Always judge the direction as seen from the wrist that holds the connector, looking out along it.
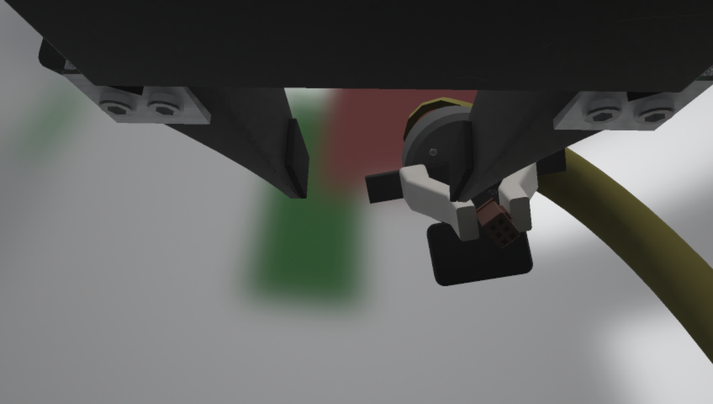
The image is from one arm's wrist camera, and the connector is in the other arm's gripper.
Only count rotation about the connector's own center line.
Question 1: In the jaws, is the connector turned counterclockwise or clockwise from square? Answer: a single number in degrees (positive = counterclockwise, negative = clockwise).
-30
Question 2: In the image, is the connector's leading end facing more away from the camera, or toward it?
toward
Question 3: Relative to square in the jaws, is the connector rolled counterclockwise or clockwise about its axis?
clockwise
